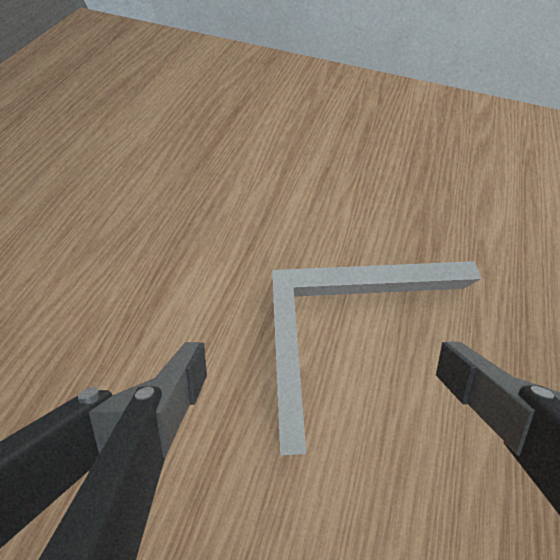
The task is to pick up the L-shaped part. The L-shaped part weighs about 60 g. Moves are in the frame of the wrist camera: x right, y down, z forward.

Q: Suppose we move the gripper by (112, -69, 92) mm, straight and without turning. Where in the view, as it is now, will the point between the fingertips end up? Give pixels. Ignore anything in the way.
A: (449, 230)

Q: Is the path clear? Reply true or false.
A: true

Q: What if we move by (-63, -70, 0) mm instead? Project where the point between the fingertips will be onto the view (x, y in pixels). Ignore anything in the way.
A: (166, 185)

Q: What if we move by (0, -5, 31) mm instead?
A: (312, 331)

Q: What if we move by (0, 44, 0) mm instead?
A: (322, 466)
